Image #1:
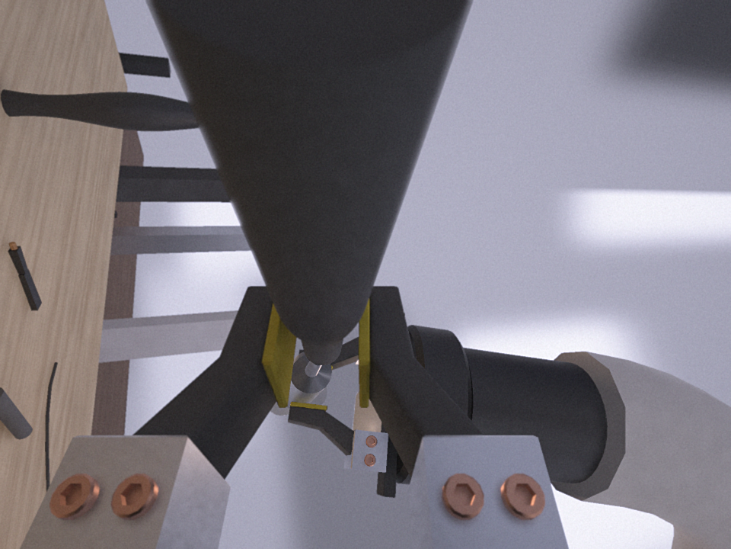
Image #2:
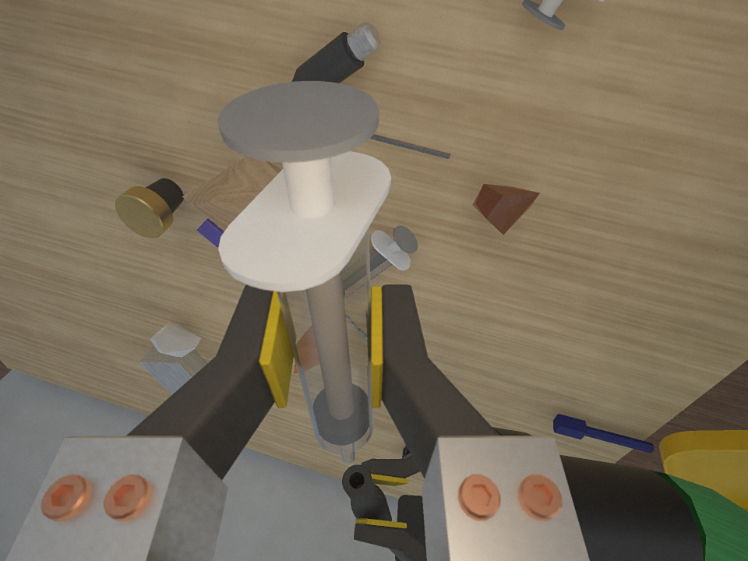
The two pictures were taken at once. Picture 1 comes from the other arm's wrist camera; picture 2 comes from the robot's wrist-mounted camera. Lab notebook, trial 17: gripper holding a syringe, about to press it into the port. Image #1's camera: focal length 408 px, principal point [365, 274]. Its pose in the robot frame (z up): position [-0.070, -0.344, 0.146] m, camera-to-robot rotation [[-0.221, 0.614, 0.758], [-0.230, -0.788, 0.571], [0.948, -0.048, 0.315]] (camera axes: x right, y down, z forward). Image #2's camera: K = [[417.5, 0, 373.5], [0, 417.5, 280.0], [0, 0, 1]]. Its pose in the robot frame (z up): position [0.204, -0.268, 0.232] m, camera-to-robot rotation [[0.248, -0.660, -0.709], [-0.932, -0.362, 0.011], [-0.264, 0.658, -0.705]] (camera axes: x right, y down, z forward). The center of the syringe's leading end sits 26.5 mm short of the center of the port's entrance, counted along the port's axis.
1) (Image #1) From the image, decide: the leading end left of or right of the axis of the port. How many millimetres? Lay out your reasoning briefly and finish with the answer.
Leading end at [318, 359], port at [322, 346]
Gap along the axis ≈ 26.5 mm
Pushed straight in, it lands at [316, 346]
Its miss has a component of 5.7 px left
Scale that way ≈ 3.33 px/mm
Offset = 5.7 / 3.33 = 1.7 mm
=> 1.7 mm left

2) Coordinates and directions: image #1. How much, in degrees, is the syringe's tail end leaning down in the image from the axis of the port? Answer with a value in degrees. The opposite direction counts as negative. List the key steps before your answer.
Leading end at [318, 359]
50 mm back along its center line: [305, 381]
If it were straight, that would be at [319, 375]
The difference has a component of 5.8 px down in the image
At about 2.17 px/mm, that's 5.8 / 2.17 = 2.7 mm
Its tail end leans asin(2.7 / 50) = 3° that way, so its leading end points up in the image
=> 3

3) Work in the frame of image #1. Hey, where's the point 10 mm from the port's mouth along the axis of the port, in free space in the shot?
[322, 351]

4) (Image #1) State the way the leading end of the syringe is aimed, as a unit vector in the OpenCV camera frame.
[0.23, -0.39, -0.89]

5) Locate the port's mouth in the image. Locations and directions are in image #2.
[356, 480]

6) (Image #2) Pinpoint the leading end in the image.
[348, 457]

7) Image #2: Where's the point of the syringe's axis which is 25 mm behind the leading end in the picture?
[343, 423]

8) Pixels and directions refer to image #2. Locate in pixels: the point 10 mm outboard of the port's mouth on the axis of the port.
[353, 474]

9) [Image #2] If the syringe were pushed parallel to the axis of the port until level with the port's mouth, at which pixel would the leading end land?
[357, 475]

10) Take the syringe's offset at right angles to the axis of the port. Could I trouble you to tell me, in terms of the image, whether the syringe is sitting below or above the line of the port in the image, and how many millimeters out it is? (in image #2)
Above, 1.7 mm

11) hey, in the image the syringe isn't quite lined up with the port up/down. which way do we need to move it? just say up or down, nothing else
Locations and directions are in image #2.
down
